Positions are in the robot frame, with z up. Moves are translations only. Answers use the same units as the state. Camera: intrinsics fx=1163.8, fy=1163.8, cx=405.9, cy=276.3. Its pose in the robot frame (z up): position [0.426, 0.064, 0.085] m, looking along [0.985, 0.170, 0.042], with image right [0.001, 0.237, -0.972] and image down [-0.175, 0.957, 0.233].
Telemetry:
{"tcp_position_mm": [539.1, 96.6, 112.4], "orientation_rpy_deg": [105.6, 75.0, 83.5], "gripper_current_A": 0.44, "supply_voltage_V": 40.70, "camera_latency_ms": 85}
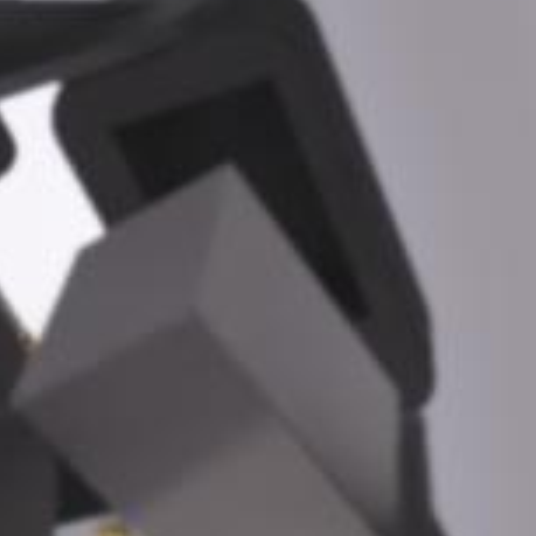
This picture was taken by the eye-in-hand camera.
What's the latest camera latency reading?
85 ms
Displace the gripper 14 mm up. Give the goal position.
[539.1, 96.6, 126.4]
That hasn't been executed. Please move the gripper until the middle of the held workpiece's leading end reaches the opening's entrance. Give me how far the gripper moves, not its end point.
[14.7, -9.2, -0.7]
